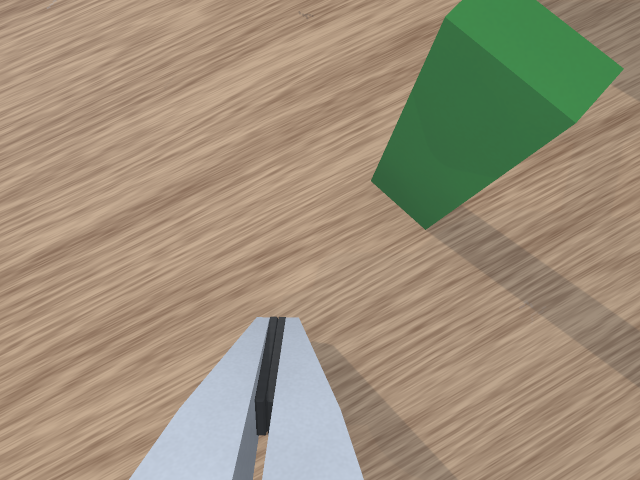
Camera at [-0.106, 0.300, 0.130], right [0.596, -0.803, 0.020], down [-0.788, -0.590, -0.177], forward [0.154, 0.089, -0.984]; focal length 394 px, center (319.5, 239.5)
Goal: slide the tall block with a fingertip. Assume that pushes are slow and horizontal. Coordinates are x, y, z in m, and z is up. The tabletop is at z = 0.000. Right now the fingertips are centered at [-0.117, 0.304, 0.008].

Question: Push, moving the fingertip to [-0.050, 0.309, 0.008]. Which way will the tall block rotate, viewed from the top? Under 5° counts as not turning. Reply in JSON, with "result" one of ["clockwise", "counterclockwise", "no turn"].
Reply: {"result": "clockwise"}

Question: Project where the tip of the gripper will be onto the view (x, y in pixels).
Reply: [392, 156]

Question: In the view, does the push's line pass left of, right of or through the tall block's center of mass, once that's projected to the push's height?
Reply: Left of it

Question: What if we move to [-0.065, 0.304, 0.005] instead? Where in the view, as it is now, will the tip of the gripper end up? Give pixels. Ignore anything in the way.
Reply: [376, 200]

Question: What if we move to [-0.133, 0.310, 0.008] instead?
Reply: [230, 366]

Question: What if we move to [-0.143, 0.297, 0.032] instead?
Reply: [221, 451]

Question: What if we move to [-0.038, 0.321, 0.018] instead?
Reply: [387, 92]

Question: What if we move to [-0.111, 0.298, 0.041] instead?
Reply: [305, 333]
